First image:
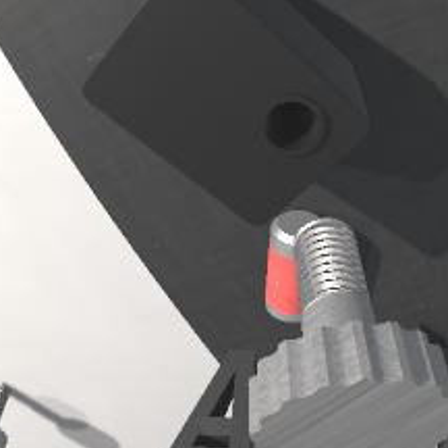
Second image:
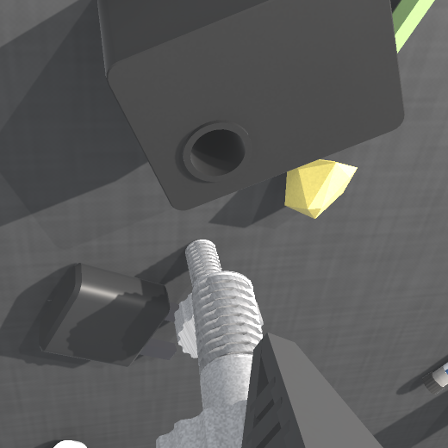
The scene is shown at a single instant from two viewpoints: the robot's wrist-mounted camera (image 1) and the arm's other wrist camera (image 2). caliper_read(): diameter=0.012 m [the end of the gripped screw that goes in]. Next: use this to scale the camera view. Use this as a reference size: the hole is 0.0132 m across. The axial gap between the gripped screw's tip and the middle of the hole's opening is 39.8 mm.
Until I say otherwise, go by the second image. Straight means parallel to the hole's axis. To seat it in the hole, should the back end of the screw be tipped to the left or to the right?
right
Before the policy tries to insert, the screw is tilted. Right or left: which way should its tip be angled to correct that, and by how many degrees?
Left, 5 degrees
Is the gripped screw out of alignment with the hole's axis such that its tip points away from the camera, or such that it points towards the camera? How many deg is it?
Towards, 1°
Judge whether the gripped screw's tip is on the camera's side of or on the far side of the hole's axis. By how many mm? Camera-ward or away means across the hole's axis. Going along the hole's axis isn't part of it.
Far side, 2 mm
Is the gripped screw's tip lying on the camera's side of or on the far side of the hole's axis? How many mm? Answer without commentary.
Far side, 2 mm
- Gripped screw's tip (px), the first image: (324,241)
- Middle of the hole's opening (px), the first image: (291,126)
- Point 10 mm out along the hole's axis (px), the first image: (290,145)
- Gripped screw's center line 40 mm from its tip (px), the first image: (356,435)
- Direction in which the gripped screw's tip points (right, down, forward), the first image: [-0.07, -0.67, 0.74]
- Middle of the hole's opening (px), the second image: (218,153)
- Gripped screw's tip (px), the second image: (222,290)
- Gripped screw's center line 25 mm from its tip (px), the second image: (240,410)
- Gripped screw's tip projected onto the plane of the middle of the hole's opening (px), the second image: (189,168)
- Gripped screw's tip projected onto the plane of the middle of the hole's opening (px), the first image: (316,143)
